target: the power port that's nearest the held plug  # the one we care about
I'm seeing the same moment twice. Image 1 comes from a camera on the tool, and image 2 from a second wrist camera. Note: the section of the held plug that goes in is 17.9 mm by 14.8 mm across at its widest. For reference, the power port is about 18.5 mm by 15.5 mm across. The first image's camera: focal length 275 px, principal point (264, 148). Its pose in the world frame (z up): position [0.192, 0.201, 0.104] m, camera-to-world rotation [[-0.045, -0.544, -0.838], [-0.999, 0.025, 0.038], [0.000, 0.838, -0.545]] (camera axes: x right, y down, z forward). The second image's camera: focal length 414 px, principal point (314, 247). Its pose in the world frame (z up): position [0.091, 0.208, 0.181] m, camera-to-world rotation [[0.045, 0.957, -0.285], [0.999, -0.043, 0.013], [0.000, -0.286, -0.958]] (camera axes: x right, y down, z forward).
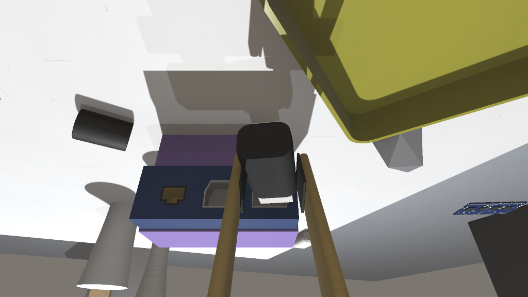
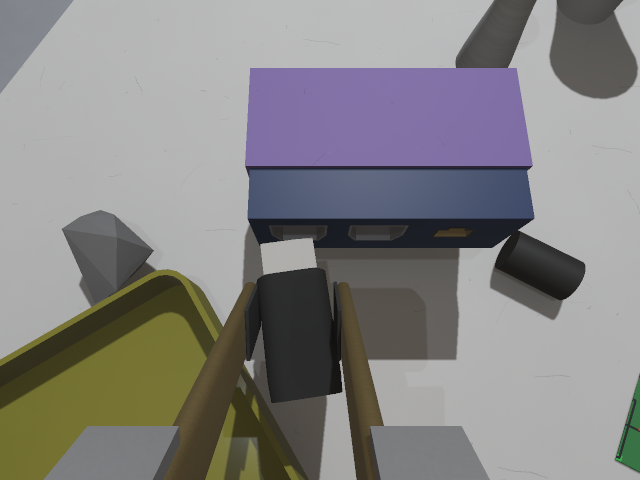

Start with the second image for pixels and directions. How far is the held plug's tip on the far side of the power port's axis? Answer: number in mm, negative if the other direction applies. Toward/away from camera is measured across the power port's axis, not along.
-0.3

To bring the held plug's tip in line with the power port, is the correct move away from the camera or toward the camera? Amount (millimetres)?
Away, 0.3 mm

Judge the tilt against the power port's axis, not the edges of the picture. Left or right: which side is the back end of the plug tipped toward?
Right

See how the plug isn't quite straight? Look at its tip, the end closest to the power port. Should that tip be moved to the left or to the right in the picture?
Right
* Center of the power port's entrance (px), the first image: (269, 193)
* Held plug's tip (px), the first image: (276, 190)
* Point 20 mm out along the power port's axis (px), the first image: (269, 177)
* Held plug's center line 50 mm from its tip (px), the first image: (263, 141)
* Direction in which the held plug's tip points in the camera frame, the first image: [0.14, 0.54, 0.83]
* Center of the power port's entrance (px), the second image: (298, 233)
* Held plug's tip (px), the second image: (287, 246)
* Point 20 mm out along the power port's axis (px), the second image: (298, 287)
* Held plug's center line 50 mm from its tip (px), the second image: (306, 393)
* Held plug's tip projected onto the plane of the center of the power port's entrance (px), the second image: (288, 233)
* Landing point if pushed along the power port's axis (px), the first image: (276, 194)
